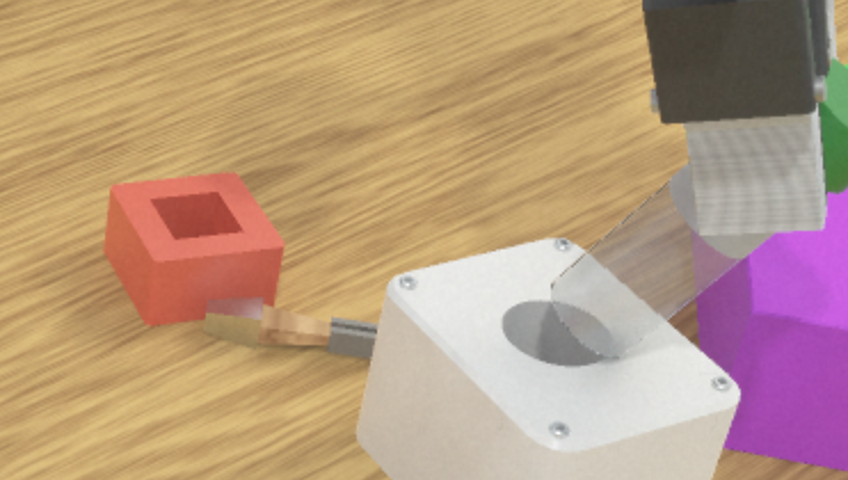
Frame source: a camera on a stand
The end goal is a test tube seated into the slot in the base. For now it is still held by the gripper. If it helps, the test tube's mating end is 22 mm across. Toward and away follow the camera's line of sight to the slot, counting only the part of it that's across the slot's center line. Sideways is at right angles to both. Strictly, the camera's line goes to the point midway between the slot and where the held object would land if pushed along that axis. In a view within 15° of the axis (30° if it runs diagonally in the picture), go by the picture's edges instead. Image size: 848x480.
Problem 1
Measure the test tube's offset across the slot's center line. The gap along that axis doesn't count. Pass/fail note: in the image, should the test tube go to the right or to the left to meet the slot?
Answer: To the left
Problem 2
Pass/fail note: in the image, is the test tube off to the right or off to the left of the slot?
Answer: Off to the right
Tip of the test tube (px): (585, 319)
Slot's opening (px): (556, 332)
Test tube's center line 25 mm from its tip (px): (670, 248)
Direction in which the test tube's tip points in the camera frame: [-0.55, 0.58, 0.60]
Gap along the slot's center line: 5.1 mm
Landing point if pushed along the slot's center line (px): (580, 338)
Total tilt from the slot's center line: 30°
